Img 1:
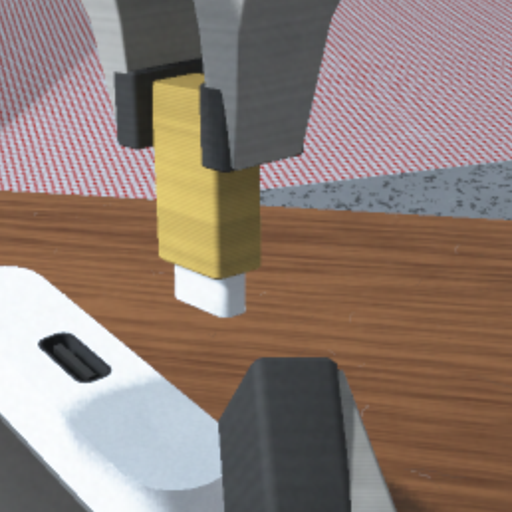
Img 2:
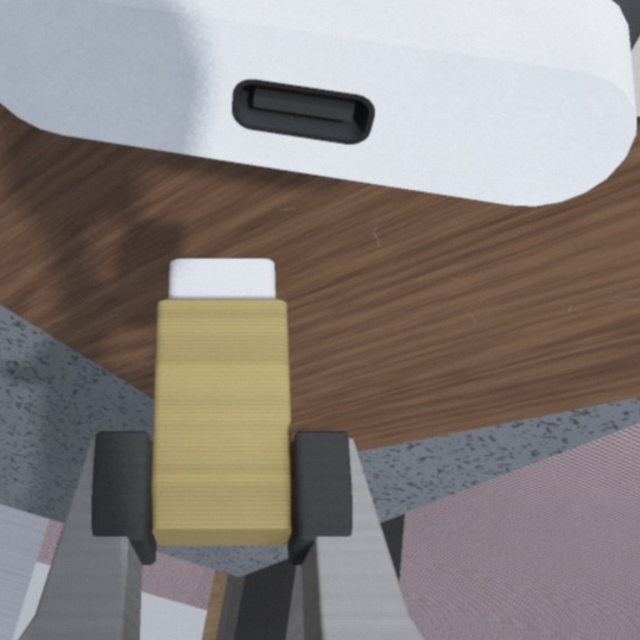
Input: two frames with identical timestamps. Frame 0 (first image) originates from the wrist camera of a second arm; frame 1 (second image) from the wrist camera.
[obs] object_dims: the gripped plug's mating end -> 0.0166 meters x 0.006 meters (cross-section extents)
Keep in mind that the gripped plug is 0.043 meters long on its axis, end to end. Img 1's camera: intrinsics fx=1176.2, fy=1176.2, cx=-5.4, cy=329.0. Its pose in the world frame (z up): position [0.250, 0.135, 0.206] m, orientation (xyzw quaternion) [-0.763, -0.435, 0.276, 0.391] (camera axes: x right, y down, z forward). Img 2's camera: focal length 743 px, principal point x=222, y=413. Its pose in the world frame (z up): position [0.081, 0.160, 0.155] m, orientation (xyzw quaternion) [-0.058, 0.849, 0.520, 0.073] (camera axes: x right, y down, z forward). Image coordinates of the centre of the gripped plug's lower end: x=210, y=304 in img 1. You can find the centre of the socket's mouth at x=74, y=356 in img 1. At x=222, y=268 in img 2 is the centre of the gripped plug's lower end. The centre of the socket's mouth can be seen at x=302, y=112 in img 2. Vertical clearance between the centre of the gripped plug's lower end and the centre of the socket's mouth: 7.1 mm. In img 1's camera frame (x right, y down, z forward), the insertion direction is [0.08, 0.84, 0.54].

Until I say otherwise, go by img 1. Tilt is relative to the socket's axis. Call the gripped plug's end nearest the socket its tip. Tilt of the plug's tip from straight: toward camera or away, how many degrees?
Toward, 12°

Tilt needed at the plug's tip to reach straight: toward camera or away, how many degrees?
Away, 12°

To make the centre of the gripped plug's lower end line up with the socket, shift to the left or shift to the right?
left

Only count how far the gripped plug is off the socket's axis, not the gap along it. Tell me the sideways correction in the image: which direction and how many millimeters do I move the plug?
Left, 26.7 mm

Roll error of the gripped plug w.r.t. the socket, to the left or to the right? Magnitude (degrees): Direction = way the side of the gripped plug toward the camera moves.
1 degree right

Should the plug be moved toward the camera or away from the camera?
toward the camera

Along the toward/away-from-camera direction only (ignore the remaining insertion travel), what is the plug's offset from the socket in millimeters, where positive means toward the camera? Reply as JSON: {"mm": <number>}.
{"mm": -7.1}

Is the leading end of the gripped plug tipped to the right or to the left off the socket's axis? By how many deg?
2 degrees right

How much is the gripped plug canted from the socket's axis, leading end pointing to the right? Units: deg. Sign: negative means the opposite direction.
2
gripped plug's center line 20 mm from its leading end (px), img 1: x=207, y=206
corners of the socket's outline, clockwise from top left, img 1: x=37, y=342, x=66, y=331, x=112, y=372, x=82, y=383
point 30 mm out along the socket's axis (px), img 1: x=66, y=222
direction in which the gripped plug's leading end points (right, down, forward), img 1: [0.09, 0.93, 0.36]
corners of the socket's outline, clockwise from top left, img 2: x=238, y=81, x=372, y=101, x=362, y=142, x=236, y=123
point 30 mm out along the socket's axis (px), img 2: x=266, y=295
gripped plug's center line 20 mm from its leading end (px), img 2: x=222, y=382
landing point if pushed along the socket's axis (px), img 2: x=229, y=234
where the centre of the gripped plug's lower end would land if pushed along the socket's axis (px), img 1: x=209, y=334

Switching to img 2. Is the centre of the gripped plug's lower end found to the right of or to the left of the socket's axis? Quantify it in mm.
6.5 mm left

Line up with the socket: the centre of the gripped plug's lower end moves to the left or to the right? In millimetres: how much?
6.5 mm right
